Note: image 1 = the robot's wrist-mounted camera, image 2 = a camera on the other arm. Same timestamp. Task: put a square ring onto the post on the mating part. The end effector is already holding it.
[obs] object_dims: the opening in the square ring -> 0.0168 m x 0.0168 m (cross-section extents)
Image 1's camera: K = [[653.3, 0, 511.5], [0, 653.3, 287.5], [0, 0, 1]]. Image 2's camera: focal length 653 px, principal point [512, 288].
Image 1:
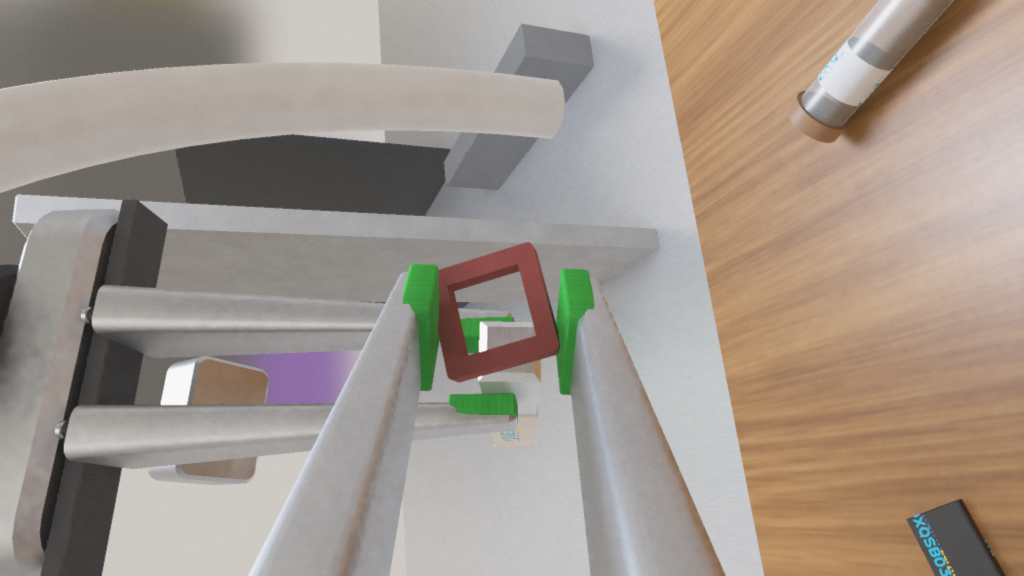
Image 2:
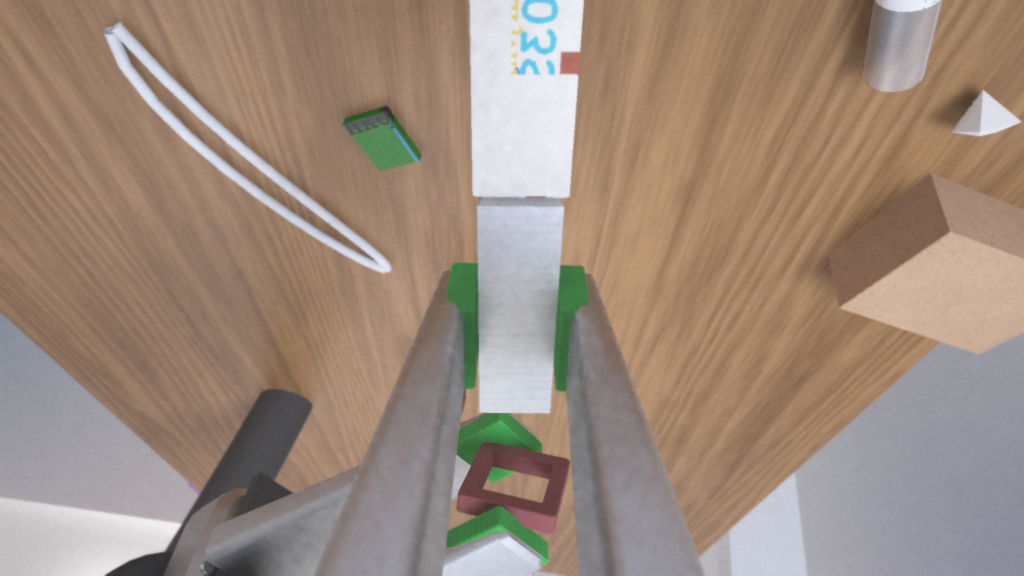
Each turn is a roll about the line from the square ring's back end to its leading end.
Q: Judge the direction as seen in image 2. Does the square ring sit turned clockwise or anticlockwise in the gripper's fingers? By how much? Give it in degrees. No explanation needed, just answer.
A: clockwise, 15°

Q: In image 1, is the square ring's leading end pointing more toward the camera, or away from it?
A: away

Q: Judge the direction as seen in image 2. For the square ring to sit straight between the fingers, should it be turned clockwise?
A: no

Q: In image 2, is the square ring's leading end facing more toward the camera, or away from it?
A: toward
